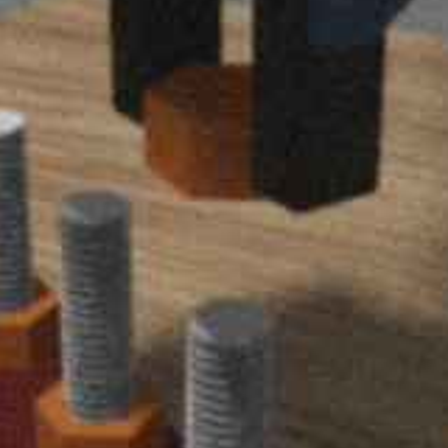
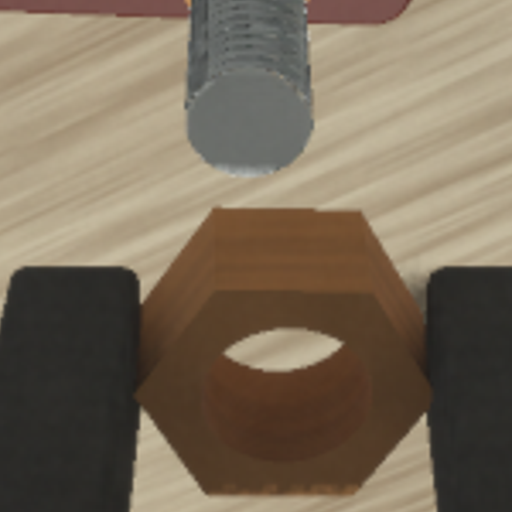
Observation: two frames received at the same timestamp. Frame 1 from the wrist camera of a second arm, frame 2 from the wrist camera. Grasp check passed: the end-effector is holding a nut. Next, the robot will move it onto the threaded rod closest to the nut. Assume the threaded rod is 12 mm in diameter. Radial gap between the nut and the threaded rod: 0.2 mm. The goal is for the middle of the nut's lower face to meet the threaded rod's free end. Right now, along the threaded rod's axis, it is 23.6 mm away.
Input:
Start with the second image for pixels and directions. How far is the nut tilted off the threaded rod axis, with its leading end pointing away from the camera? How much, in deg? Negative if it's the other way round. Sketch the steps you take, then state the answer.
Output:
If it were straight, the nut would be seen about 39° from end-on
It's seen about 39° from end-on
Its tail end leans 39 - 39 = 0°
=> 0
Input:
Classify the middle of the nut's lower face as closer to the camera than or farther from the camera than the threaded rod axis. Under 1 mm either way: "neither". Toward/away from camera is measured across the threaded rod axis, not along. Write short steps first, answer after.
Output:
The second image: leading end at (280, 308), threaded rod at (249, 125)
The first image: leading end at (232, 167), threaded rod at (230, 317)
Let g be the gap along the axis, d the offset away from the second image's camera, and s the offset to the right in the second image
s ≈ 2.4 mm
In the second image it looks 14.2 mm out along the axis: 0.54 g + 0.84 d - 0.01 s = 14.2
In the first image it looks 18.8 mm out along the axis: 0.86 g - 0.3 d - 0.41 s = 18.8
Solving: g = 23.6 mm, d = 1.8 mm
=> Farther
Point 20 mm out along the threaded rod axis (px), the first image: (233, 183)
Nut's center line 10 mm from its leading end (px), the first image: (235, 93)
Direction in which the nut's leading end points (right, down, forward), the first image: [0.01, 0.90, 0.44]
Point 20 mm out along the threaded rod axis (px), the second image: (249, 261)
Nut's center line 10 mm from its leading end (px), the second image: (286, 395)
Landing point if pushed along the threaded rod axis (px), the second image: (275, 142)
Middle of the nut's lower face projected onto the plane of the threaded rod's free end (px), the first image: (230, 329)
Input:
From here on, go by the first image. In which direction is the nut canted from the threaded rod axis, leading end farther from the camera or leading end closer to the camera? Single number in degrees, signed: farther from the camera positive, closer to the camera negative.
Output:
+1
